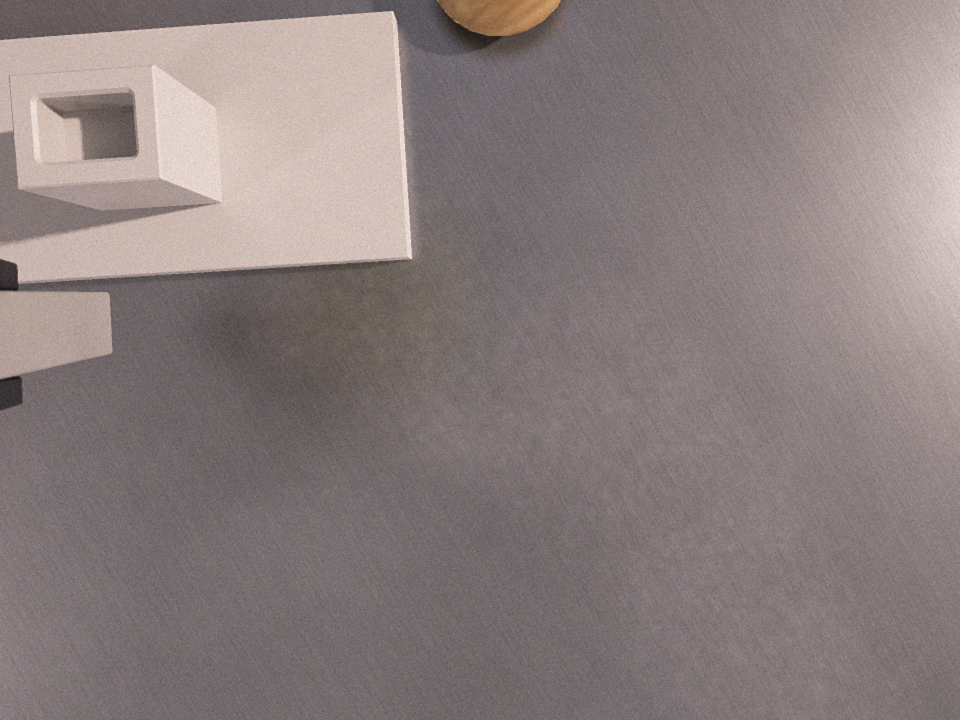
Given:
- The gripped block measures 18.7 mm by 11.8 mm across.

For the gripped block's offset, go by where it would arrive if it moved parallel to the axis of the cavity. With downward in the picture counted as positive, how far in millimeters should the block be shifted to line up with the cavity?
-38 mm
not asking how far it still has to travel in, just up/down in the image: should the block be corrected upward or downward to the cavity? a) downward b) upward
b
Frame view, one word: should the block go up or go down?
up
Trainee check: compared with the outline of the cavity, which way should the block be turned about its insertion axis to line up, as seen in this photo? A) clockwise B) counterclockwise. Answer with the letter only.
B
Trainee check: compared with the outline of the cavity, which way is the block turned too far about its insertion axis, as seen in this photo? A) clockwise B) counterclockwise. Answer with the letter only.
A
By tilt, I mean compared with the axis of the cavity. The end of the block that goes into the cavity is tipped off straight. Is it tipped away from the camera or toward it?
away
